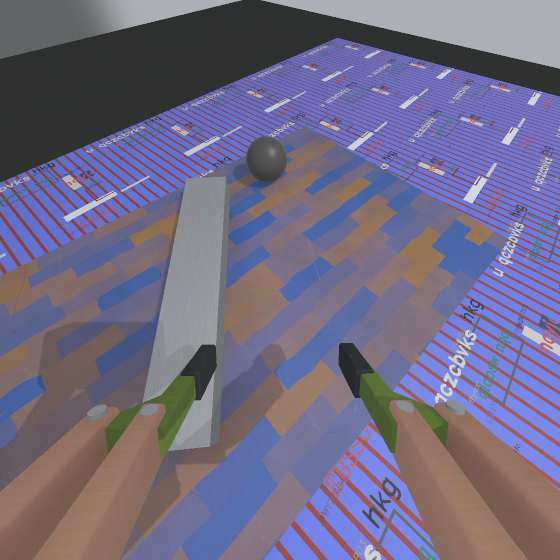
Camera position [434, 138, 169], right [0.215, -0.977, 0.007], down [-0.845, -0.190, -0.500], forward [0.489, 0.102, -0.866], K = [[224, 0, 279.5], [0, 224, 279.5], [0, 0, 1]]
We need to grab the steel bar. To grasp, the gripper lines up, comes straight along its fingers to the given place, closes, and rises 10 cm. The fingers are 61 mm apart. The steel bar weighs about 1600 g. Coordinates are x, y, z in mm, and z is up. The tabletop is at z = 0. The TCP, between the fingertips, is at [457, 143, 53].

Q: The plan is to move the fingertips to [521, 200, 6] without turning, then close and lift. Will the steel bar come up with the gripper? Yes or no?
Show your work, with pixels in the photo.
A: Open fingertips: [193, 276] and [265, 275]
Their height above the table: 6 mm
Way in: a finger hits the steel bar at [179, 288].
Answer: No

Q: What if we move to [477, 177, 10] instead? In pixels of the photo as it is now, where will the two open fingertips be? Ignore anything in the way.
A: [196, 329] and [280, 328]

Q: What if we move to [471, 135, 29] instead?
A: [245, 344] and [344, 343]

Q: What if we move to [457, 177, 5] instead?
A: [187, 359] and [274, 358]

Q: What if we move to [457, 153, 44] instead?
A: [203, 355] and [316, 353]

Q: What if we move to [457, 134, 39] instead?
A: [238, 364] and [348, 363]

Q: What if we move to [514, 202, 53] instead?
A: [161, 246] and [255, 246]

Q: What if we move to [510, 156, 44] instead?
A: [229, 272] and [322, 271]
